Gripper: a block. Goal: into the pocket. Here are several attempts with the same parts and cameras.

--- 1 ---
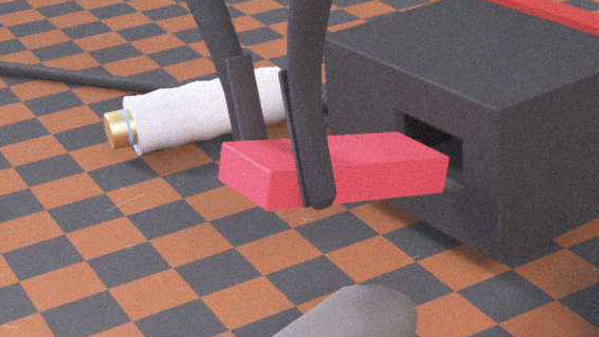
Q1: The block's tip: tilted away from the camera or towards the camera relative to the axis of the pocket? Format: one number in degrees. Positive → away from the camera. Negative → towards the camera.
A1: +8

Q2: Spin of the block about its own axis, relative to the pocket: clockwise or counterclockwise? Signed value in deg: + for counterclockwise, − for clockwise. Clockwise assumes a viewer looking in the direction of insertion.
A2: 0

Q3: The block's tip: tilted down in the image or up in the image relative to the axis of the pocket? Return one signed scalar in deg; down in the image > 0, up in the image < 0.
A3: +13

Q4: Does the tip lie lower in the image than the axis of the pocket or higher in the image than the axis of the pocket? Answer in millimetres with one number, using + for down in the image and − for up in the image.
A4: +1.4

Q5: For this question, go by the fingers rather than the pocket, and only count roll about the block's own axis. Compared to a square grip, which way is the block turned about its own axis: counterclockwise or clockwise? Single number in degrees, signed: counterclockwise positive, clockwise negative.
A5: -9

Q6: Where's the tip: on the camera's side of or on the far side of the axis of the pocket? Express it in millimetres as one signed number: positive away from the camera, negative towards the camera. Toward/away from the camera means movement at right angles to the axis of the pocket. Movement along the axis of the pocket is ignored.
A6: -2.5

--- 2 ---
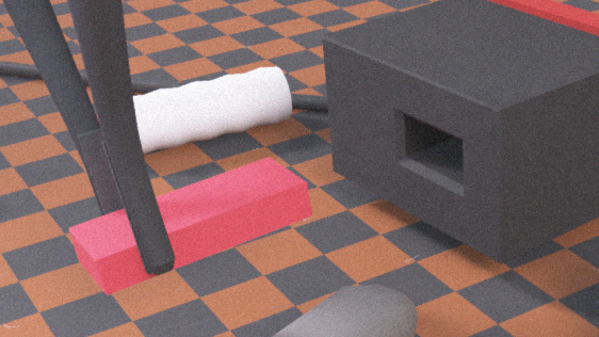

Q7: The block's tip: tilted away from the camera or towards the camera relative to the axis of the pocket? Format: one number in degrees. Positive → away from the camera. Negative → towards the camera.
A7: -7

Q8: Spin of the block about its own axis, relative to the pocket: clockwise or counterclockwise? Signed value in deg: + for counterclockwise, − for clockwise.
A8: +3

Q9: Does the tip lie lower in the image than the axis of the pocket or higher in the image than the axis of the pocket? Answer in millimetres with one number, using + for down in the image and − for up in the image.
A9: -3.5

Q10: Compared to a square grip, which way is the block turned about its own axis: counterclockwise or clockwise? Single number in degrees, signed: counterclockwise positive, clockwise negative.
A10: -14

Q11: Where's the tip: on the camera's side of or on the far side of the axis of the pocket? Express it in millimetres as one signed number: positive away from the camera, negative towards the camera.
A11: +7.5
